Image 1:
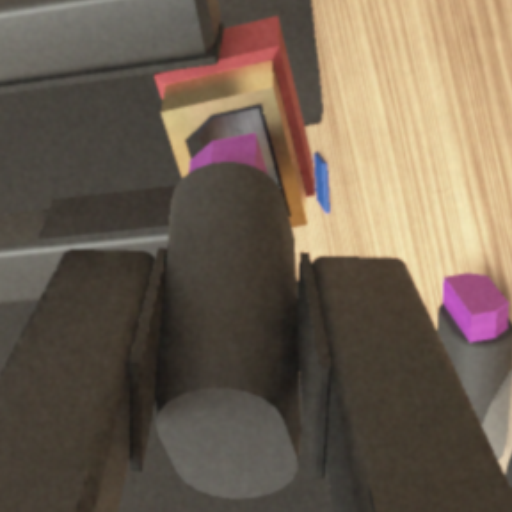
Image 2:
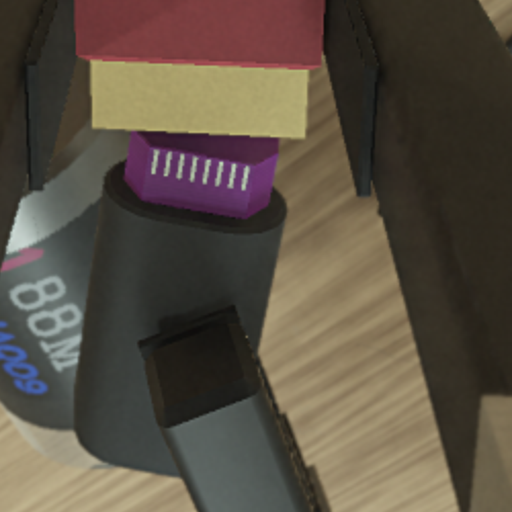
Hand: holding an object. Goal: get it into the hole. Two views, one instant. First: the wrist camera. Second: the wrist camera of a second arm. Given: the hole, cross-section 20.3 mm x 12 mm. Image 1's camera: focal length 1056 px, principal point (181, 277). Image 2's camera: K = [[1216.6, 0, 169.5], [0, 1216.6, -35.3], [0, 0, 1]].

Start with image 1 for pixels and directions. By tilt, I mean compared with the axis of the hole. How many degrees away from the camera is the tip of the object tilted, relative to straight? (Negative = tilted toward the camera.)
-8°
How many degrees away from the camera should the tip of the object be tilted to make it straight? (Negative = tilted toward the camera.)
8°
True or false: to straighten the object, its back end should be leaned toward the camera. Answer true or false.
true
